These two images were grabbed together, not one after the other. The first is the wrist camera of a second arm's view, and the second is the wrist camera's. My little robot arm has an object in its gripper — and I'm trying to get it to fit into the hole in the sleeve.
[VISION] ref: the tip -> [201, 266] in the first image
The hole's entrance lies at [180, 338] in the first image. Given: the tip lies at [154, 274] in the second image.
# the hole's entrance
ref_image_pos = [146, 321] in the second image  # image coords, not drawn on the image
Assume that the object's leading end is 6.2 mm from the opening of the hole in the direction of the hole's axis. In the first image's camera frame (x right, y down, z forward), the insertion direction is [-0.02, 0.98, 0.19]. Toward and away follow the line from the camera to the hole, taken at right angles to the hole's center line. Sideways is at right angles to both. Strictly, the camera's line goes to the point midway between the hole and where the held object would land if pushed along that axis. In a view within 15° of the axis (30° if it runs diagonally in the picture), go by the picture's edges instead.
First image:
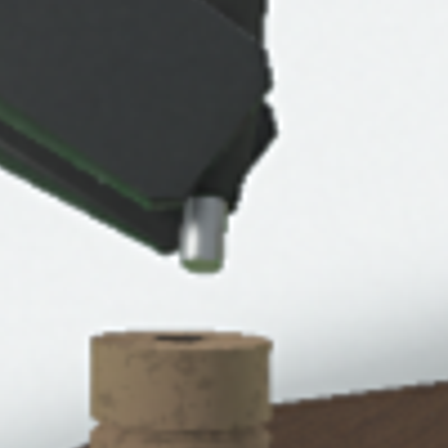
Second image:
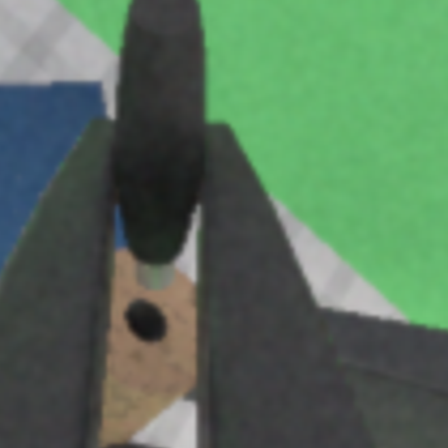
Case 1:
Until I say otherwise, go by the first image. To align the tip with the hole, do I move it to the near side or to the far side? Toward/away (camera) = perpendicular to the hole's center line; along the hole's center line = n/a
Near side

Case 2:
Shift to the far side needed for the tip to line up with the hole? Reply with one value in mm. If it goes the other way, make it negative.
-2

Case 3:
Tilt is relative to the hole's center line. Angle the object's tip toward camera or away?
away

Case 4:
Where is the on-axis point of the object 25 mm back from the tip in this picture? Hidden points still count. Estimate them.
[224, 16]

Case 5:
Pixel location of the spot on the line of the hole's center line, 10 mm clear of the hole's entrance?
[182, 224]

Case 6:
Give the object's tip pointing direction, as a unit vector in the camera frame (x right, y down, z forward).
[-0.09, 0.96, -0.27]

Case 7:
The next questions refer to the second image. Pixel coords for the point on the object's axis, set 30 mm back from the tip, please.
[162, 81]

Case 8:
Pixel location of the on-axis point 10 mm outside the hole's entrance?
[194, 276]

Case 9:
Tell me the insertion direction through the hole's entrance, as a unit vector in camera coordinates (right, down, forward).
[-0.48, 0.52, 0.70]

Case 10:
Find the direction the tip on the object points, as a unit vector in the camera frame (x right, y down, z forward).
[-0.04, 0.62, 0.78]

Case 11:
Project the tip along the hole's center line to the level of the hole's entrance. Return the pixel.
[126, 302]

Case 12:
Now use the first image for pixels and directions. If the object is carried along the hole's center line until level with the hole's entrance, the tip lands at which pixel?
[200, 336]

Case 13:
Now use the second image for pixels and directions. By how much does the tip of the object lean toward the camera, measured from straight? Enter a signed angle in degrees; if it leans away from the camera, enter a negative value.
-16°

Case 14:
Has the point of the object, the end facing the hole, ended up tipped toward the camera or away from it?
Away from it
